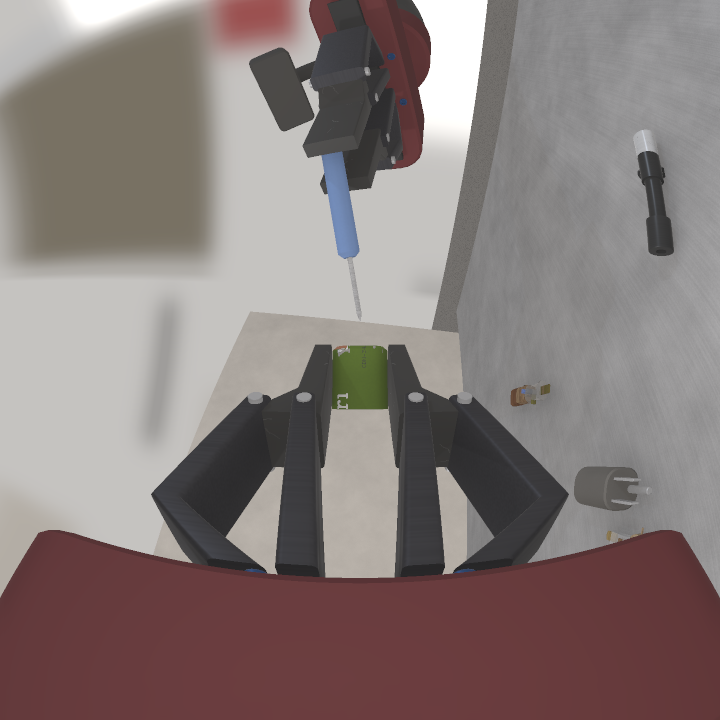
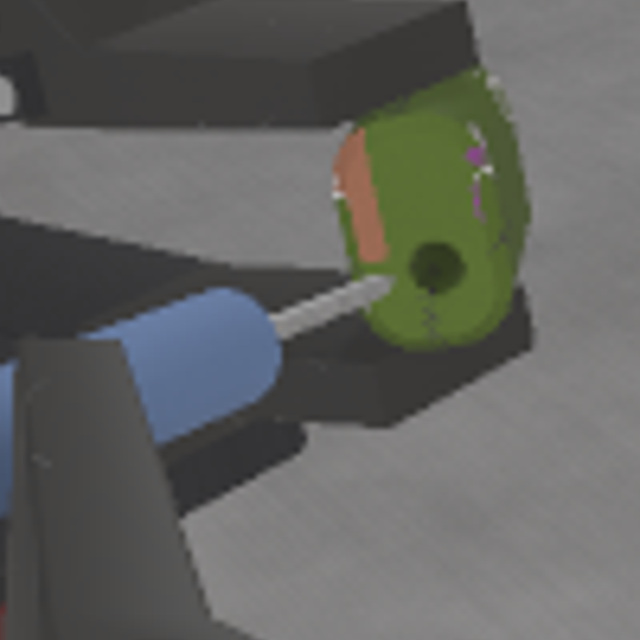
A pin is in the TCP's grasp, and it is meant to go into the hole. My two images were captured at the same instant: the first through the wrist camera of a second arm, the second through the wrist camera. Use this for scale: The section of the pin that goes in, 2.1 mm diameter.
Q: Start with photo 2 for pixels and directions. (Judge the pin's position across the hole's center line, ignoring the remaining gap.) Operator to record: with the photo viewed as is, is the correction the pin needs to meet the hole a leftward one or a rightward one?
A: Rightward

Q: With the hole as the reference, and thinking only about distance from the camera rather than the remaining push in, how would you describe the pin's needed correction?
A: Further from the camera

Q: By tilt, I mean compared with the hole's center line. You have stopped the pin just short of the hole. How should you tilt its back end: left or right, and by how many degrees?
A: Right, 20°

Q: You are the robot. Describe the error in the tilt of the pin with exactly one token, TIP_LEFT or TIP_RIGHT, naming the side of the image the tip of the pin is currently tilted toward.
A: TIP_RIGHT

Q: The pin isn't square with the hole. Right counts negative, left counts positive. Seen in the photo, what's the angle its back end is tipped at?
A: 20°
